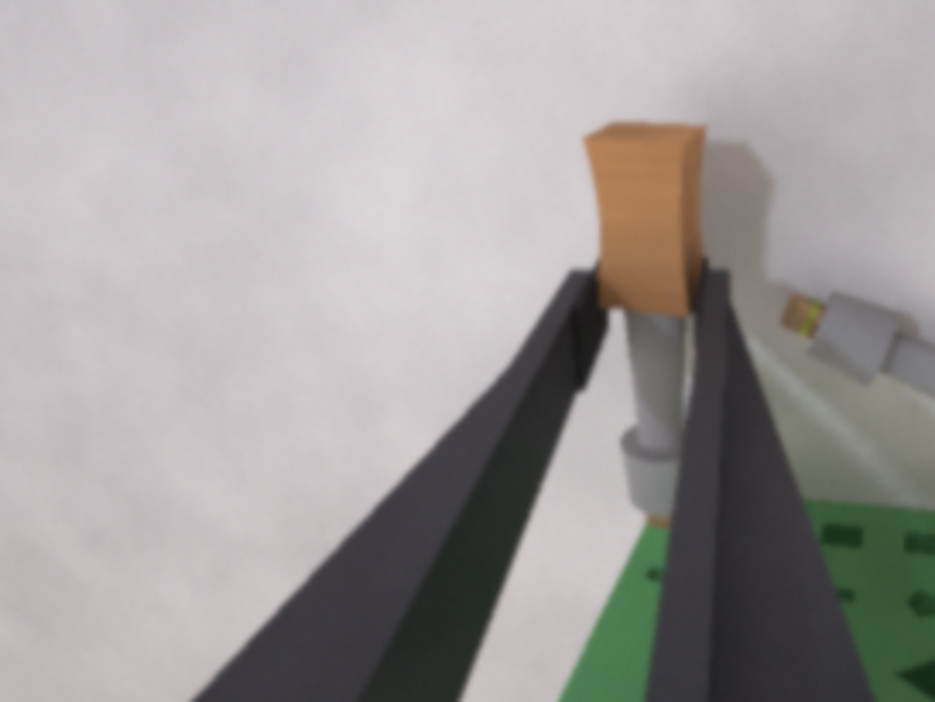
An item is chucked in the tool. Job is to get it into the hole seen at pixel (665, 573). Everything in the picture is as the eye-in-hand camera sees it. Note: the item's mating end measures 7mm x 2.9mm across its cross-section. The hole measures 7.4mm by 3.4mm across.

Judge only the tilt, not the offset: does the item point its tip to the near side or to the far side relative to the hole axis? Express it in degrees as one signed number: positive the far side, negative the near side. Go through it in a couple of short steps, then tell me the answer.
If it were straight, the item would be seen about 51° from end-on
It's seen about 49° from end-on
Its back end leans 51 - 49 = 2° to the near side, so its tip points to the far side
So: 2
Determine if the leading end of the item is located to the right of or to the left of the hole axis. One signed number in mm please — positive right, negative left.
1.1
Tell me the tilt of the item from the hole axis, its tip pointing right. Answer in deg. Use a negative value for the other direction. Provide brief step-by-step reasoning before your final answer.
Tip at [664, 524]
50 mm back along its center line: [655, 310]
If it were straight, that would be at [637, 310]
The difference has a component of 16.8 px right
At about 5.26 px/mm, that's 16.8 / 5.26 = 3.2 mm
Its back end leans asin(3.2 / 50) = 4° that way, so its tip points left
So: -4
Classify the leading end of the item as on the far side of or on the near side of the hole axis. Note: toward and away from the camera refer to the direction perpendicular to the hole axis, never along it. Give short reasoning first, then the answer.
Tip at [664, 524], hole at [665, 573]
Gap along the axis ≈ 5.8 mm
Pushed straight in, it lands at [667, 546]
Its miss has a component of 26.5 px to the far side
Scale that way ≈ 3.46 px/mm
Offset = 26.5 / 3.46 = 7.7 mm
So: far side
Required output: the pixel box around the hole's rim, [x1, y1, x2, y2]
[645, 565, 684, 582]
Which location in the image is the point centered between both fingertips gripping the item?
[655, 292]
